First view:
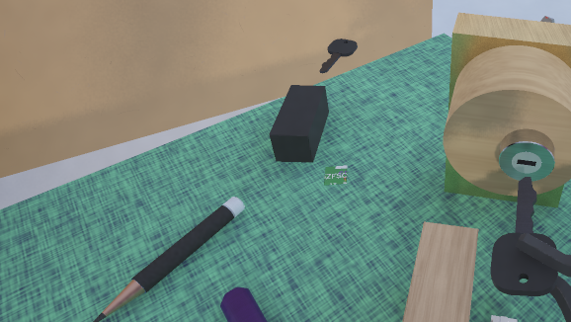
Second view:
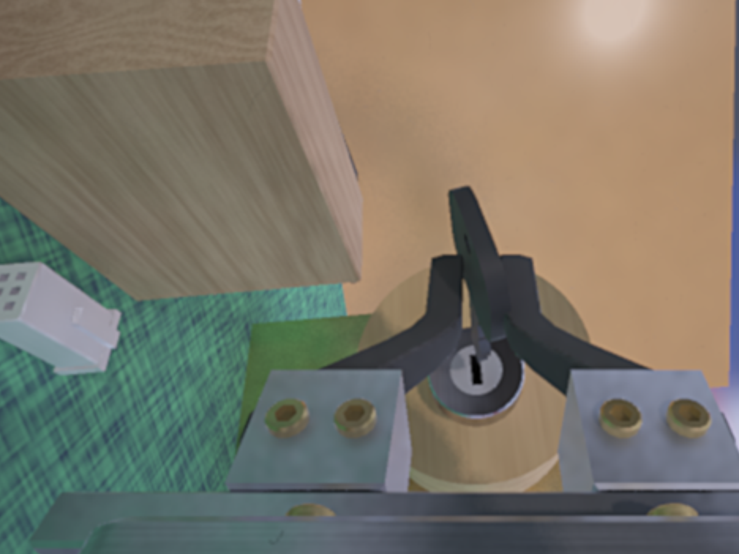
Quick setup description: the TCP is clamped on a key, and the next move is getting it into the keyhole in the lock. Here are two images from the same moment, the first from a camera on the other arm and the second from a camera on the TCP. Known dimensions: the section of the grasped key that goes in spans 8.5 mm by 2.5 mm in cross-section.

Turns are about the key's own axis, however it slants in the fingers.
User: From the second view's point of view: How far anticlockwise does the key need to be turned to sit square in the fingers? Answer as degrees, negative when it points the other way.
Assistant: -17.4
